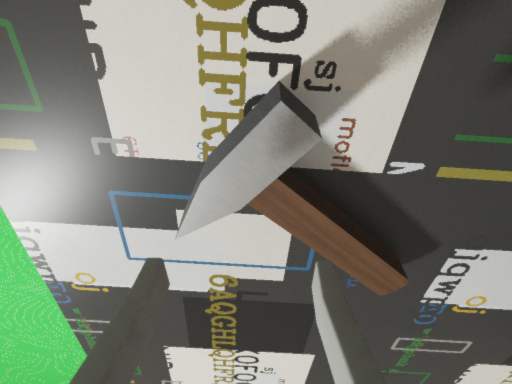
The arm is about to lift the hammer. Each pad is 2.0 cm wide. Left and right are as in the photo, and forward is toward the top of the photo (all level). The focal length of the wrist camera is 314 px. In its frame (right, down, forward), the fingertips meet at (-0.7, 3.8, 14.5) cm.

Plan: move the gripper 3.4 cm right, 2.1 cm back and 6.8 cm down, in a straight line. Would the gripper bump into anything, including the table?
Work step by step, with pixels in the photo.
Path of the gripper's tip: (239, 273) to (298, 212)
Height above the table: 7.9 cm to 1.2 cm
After 5.9 cm, a finger hits the hammer at (230, 211).
Answer: Yes
